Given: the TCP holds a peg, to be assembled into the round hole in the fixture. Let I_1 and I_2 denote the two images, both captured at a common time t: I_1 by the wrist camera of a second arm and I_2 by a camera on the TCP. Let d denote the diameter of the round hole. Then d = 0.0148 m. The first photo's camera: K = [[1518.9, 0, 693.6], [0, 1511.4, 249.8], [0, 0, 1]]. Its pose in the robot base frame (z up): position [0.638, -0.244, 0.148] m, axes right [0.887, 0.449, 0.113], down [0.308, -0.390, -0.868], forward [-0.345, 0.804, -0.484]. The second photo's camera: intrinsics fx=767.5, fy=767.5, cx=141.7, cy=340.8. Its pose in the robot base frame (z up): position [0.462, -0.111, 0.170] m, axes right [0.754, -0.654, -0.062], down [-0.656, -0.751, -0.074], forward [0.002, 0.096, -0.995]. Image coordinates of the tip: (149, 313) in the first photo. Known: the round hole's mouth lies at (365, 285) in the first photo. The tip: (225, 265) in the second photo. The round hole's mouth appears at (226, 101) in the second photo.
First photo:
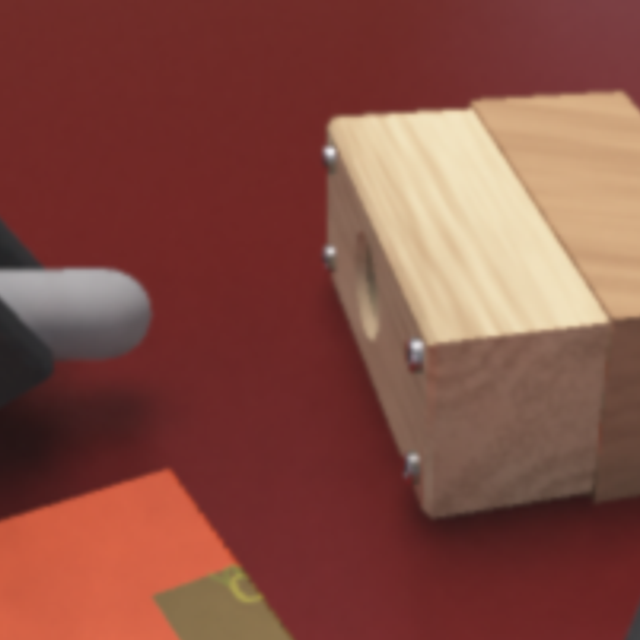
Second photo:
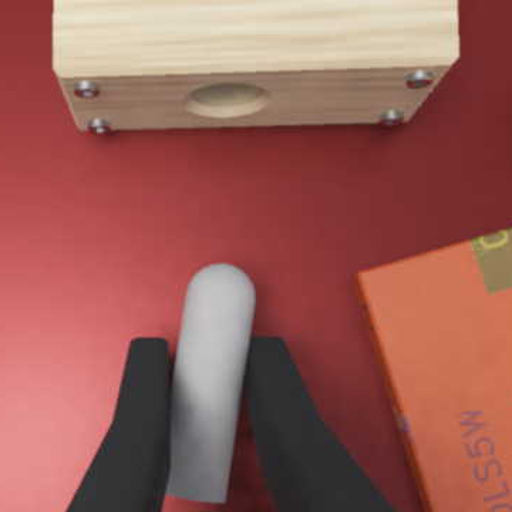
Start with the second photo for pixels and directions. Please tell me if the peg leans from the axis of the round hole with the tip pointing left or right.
right
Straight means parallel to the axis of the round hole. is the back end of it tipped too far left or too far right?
left
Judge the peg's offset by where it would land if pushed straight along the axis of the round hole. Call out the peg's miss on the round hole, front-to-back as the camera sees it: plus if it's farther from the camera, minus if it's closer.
+1.3 mm
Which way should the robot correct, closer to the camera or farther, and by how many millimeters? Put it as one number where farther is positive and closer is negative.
-1.3 mm
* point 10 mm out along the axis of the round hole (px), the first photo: (303, 292)
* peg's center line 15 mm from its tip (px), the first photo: (45, 315)
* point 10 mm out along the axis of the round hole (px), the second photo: (227, 149)
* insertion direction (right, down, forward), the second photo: [-0.01, -1.00, 0.07]
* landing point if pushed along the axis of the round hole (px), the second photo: (223, 103)
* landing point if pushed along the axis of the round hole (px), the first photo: (365, 290)
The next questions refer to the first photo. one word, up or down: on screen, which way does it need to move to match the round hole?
up
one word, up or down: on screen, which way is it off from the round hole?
down
